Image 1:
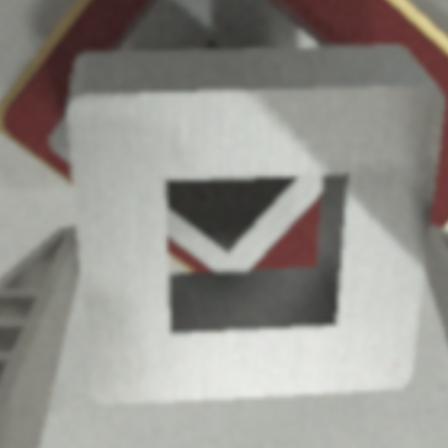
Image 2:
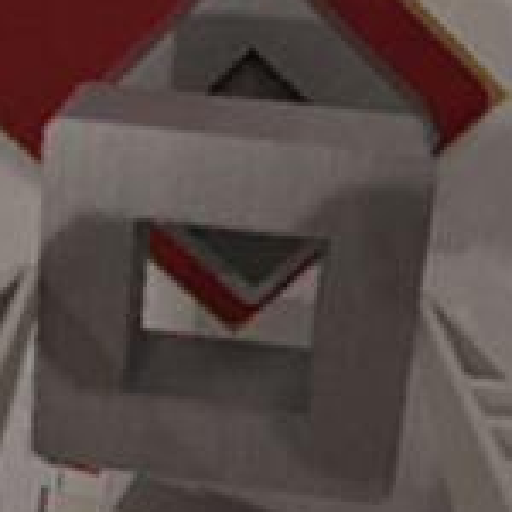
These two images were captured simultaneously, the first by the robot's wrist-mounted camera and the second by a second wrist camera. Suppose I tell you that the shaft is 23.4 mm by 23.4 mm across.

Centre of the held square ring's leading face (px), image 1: x=242, y=201
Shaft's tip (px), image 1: x=221, y=183
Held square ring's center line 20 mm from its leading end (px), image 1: x=254, y=251
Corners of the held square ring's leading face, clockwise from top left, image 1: x=72, y=52, x=411, y=44, x=383, y=325, x=94, y=339
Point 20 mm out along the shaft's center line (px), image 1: x=222, y=221
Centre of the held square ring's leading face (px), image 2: x=233, y=260
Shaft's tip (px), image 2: x=254, y=213
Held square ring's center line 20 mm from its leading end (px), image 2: x=224, y=312
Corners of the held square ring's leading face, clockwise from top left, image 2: x=74, y=80, x=426, y=116, x=382, y=431, x=58, y=390
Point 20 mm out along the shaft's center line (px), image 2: x=256, y=264
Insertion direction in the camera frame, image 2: [0.03, -0.32, 0.95]
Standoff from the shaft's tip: 15.4 mm
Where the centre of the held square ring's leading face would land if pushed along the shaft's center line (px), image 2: x=233, y=221
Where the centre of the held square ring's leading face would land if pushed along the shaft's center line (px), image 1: x=239, y=173
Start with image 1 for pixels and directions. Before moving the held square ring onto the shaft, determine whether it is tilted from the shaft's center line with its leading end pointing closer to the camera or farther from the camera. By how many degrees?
Closer, 4°
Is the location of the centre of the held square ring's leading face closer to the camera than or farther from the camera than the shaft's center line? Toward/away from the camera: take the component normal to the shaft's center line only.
Closer
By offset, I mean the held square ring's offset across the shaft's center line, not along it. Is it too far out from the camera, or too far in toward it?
Too far in toward the camera, 2.0 mm.
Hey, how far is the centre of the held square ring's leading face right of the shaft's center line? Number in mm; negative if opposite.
4.0
